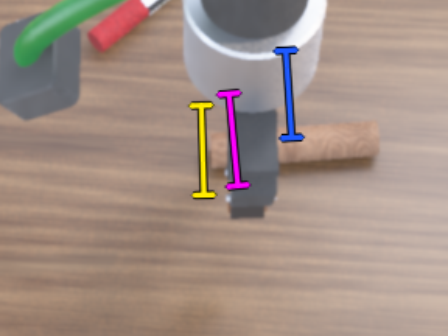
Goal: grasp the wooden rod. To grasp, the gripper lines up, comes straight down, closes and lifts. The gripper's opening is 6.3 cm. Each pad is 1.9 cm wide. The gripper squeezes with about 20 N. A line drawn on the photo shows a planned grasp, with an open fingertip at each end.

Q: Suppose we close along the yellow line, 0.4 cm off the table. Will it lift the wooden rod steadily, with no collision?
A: Yes
